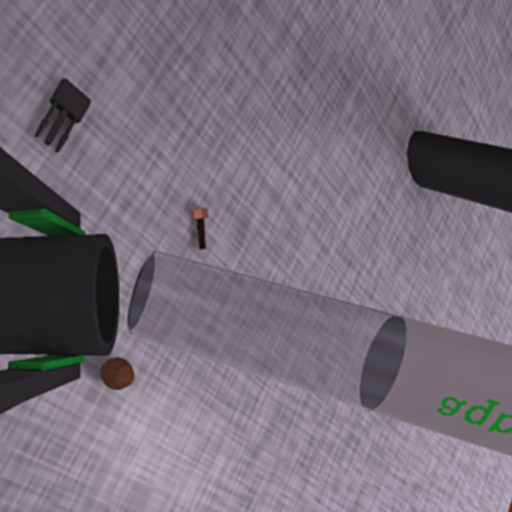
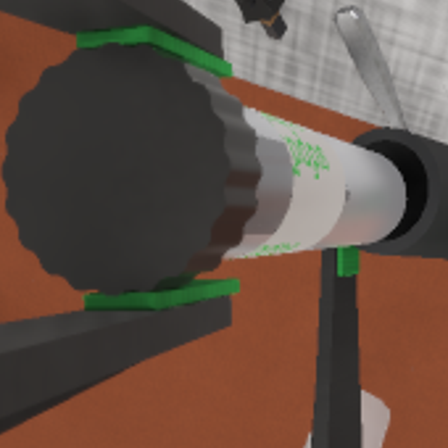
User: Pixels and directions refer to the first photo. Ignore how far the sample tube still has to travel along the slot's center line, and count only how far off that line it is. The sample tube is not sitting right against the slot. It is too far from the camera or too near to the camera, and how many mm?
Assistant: Too near to the camera, by 2.6 mm.
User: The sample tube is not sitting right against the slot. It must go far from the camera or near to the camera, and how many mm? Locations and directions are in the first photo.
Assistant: Far from the camera, by 2.6 mm.
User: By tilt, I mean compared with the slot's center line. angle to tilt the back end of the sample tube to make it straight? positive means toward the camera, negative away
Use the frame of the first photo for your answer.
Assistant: -4°
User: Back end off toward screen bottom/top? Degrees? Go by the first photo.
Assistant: Toward screen bottom, 17°
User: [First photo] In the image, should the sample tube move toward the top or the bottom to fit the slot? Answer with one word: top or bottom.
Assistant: bottom
